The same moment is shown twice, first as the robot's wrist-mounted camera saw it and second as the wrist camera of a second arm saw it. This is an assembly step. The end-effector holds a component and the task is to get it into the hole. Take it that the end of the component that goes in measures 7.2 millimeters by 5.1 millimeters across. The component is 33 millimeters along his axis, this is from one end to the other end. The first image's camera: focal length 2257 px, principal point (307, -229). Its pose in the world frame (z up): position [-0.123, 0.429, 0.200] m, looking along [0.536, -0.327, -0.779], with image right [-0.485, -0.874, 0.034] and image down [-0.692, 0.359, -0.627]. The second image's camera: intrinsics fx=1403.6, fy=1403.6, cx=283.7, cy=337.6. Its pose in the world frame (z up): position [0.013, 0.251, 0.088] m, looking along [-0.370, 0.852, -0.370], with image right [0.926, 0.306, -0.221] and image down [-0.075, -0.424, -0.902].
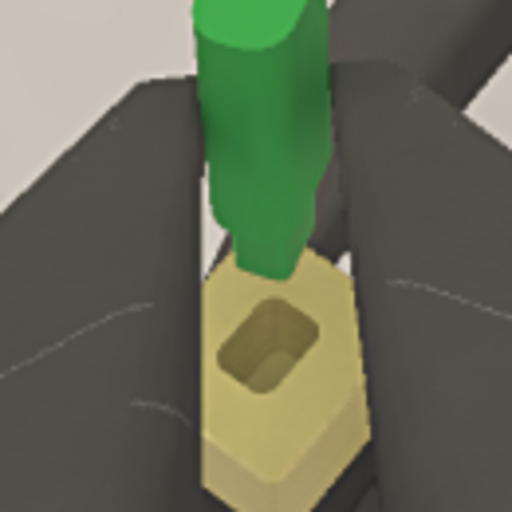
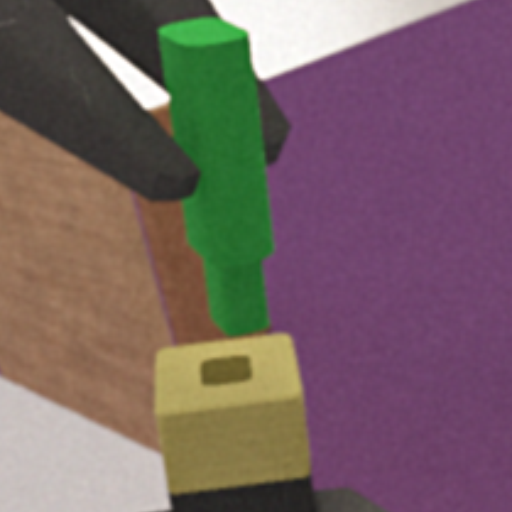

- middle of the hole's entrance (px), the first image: (267, 344)
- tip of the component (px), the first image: (275, 242)
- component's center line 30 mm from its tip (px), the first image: (261, 7)
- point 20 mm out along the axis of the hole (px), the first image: (251, 212)
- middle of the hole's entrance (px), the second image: (225, 370)
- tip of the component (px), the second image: (239, 322)
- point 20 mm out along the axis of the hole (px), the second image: (204, 206)
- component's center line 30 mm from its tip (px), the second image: (207, 58)
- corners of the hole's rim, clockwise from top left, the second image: (199, 359), (249, 353), (253, 380), (200, 387)
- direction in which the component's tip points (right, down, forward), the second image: [0.10, 0.90, 0.42]
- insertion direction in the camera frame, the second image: [0.11, 0.92, 0.38]
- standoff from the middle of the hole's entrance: 7.5 mm
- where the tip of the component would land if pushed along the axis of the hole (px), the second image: (247, 383)
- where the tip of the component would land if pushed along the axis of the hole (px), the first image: (280, 290)
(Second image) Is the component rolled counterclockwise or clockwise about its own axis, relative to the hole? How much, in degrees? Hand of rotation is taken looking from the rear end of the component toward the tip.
counterclockwise, 18 degrees
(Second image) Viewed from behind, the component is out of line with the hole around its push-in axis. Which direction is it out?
Counterclockwise
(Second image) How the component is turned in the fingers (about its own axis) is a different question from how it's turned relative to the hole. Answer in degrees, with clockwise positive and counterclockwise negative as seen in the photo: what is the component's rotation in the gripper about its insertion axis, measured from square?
+25°
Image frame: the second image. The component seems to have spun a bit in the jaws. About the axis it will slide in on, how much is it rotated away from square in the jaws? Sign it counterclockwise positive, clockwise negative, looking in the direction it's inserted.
-25°
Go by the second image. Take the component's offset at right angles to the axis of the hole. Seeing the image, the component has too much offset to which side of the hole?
The right
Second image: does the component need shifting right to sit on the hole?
no
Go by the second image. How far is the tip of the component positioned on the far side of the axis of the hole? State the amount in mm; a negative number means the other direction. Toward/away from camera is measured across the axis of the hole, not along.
-4.6
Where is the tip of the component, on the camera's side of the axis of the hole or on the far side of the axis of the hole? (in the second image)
camera's side
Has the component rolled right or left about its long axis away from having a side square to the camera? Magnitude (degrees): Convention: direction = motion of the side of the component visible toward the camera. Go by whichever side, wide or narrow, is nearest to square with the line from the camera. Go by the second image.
right, 18 degrees
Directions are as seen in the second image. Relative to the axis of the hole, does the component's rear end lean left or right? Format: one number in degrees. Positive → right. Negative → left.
0
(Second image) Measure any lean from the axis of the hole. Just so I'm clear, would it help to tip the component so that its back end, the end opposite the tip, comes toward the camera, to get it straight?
No
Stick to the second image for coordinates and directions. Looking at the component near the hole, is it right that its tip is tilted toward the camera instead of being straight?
No
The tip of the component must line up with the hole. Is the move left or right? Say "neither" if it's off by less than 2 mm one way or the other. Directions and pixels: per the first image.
neither
